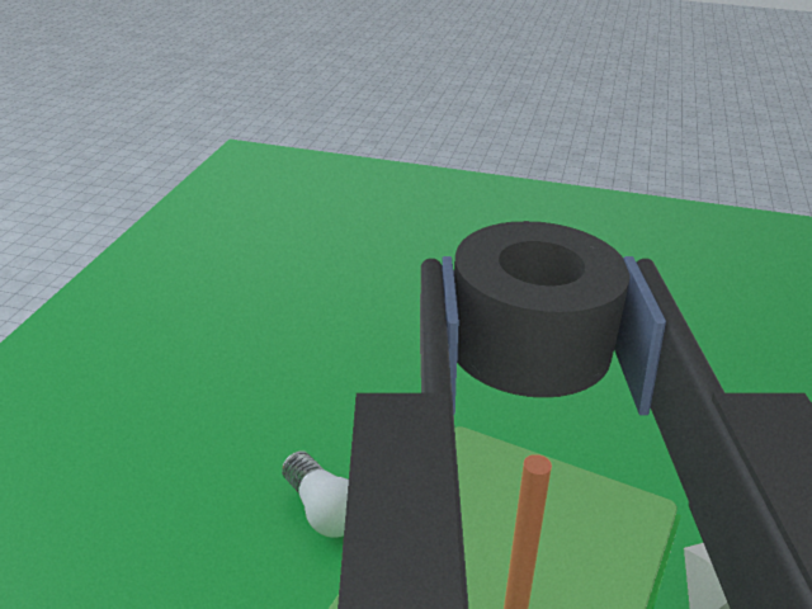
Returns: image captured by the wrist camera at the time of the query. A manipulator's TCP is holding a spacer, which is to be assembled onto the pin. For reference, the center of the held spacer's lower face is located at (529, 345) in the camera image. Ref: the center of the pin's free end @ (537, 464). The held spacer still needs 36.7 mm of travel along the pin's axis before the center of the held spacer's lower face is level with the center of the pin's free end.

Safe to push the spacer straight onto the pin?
Not yet. Move the spacer 5.7 mm to the right. Then guide it straight on.
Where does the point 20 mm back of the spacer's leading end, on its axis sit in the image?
(540, 268)
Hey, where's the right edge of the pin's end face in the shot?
(551, 466)
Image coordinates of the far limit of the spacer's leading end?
(536, 302)
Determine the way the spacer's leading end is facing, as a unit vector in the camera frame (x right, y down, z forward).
[-0.04, 0.83, 0.56]
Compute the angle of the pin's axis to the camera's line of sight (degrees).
46°
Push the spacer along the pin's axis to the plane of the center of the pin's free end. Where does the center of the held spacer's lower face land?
(513, 465)
